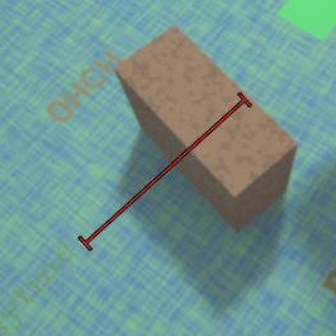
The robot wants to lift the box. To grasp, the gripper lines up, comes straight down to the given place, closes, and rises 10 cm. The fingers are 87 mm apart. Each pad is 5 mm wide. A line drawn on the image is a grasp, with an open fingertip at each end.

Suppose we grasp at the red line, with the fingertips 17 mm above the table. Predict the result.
It's held firmly, and lifts cleanly.
